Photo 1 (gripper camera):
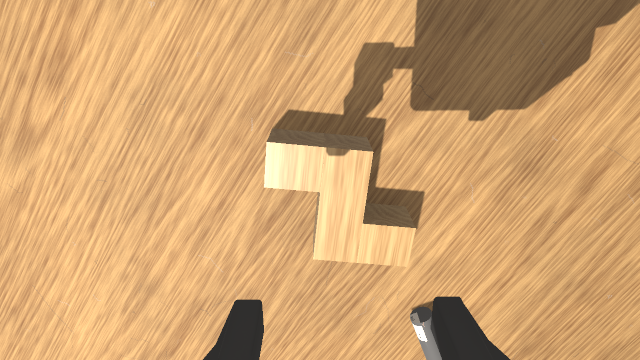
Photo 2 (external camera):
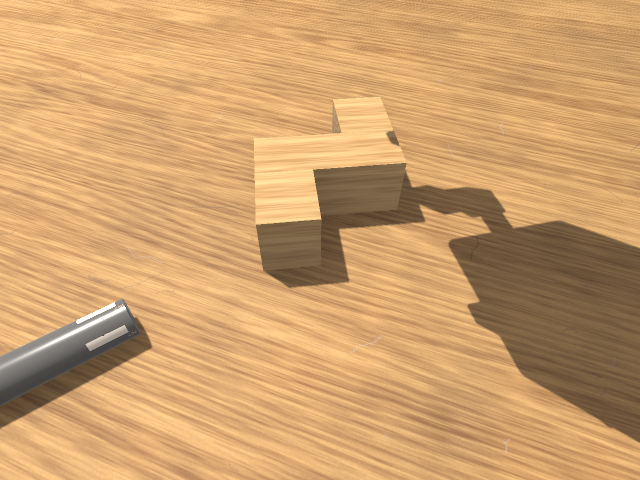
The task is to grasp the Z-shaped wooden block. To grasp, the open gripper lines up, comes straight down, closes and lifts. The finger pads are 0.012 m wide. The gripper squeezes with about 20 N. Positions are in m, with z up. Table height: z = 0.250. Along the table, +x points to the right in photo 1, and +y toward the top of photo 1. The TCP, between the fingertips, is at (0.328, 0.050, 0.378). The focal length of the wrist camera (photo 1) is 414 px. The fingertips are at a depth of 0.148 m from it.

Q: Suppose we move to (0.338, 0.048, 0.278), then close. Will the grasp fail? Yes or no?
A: No

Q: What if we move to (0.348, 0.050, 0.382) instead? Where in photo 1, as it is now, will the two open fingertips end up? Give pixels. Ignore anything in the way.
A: (319, 322) and (491, 320)

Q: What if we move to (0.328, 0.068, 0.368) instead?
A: (264, 258) and (428, 256)

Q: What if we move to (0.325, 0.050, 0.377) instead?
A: (255, 313) and (422, 311)

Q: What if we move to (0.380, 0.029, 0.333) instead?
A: (385, 289) and (510, 287)

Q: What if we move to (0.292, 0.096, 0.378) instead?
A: (140, 199) and (330, 196)

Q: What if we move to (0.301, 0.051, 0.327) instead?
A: (218, 242) and (345, 240)

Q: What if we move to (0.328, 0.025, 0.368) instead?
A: (269, 350) and (418, 348)

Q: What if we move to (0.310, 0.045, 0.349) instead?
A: (228, 280) and (369, 278)
